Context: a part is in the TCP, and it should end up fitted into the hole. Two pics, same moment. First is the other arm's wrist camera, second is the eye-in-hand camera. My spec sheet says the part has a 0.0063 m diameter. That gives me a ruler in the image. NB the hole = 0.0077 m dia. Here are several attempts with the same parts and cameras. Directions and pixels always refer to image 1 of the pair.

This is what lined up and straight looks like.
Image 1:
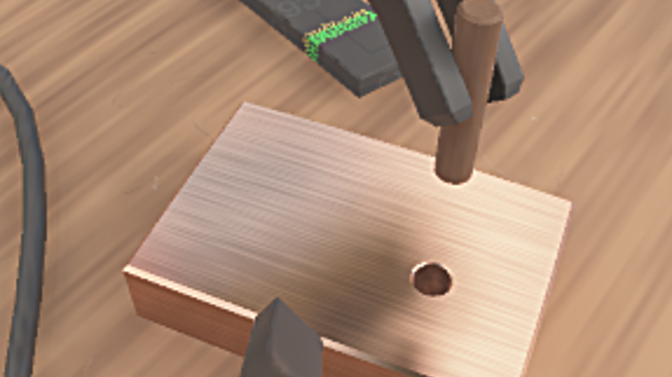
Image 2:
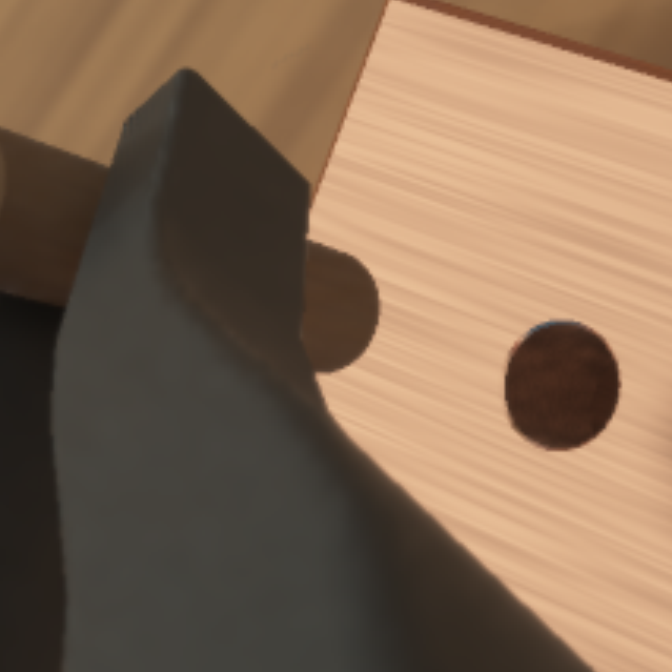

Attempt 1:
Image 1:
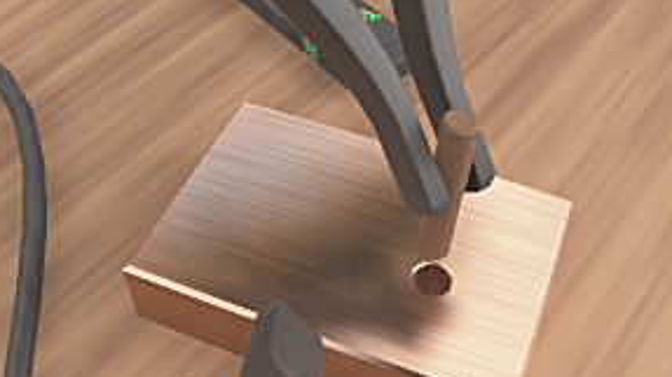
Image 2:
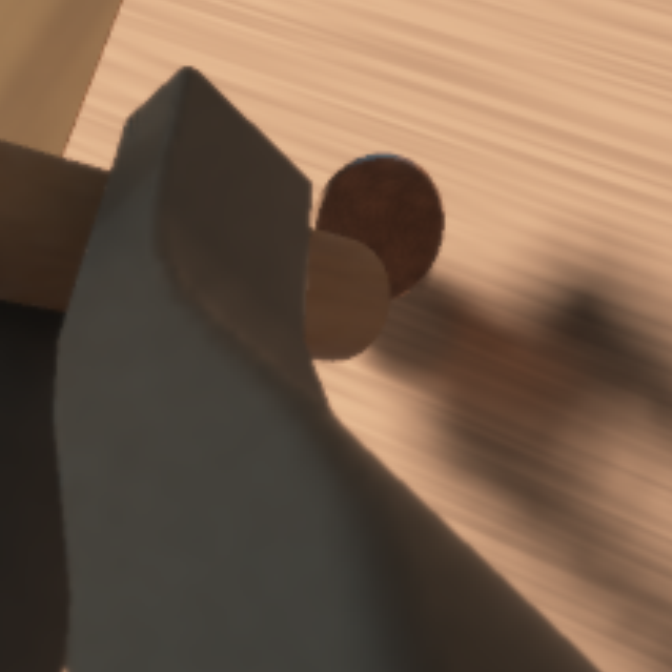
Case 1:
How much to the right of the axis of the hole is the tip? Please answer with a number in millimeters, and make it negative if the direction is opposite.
-1.0
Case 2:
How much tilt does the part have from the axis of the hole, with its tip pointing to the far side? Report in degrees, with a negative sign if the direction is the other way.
-2
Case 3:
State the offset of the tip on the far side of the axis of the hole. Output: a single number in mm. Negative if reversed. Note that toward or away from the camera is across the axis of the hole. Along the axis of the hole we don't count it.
4.3
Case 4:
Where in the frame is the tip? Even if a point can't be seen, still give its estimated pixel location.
x=432, y=249
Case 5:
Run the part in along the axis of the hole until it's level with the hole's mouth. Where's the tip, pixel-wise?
x=430, y=260
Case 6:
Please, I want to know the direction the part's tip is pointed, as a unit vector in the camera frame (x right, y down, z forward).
[-0.01, 0.60, 0.80]

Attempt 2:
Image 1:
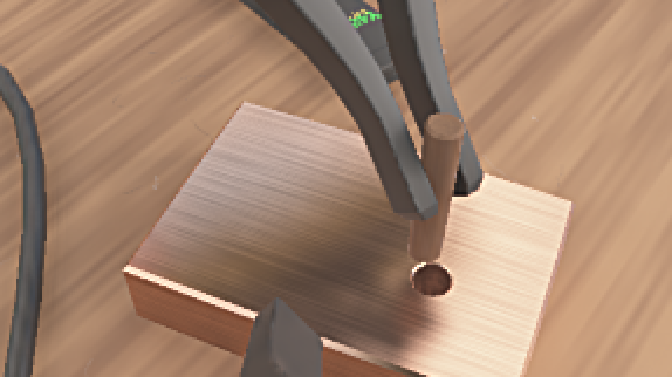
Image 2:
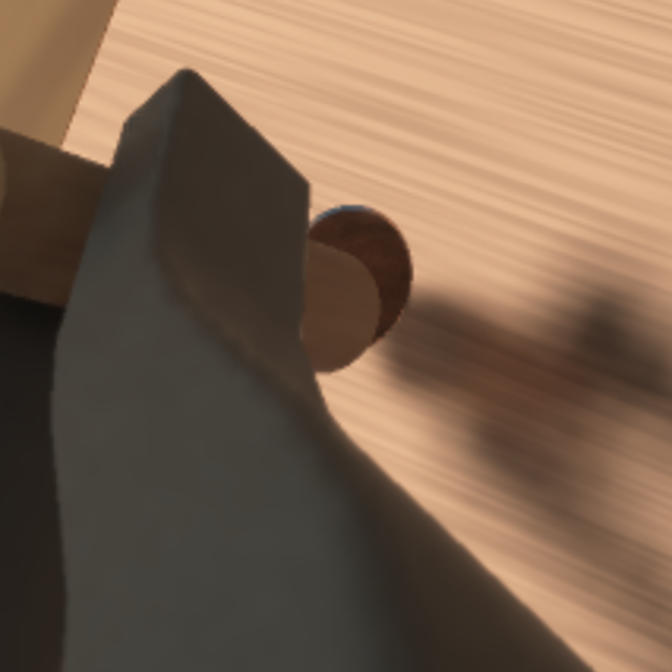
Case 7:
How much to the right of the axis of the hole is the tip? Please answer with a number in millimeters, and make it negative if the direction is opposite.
-2.5
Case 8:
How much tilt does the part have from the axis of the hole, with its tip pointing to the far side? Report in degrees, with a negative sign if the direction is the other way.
0
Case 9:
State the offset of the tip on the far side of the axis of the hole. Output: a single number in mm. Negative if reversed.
2.3
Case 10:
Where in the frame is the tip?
x=424, y=251
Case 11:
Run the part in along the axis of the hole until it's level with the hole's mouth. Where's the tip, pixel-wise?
x=421, y=267
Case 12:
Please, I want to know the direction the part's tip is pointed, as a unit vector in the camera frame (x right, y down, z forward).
[0.03, 0.58, 0.82]
